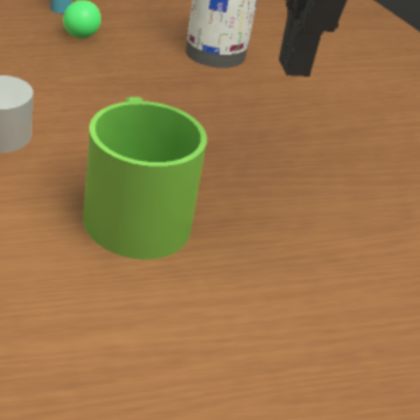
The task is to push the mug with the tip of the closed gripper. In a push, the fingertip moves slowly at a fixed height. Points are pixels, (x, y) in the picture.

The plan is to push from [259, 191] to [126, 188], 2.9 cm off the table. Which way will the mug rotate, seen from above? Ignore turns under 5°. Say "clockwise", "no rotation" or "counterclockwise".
clockwise
